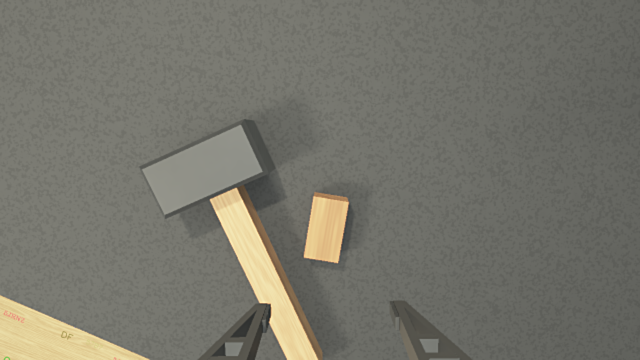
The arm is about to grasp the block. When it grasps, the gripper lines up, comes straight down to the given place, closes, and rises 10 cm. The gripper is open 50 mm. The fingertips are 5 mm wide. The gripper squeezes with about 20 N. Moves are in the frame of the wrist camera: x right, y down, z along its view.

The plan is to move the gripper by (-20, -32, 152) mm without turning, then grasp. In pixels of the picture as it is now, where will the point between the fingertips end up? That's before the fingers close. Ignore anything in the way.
(301, 206)

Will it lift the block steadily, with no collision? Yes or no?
No
